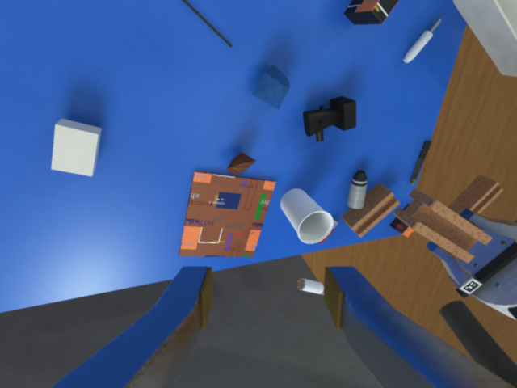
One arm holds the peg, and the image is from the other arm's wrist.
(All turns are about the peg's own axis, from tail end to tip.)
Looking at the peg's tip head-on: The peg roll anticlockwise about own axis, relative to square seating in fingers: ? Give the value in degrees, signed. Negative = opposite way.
6.6
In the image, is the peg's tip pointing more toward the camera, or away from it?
Toward
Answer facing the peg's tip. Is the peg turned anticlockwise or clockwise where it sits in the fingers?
Anticlockwise
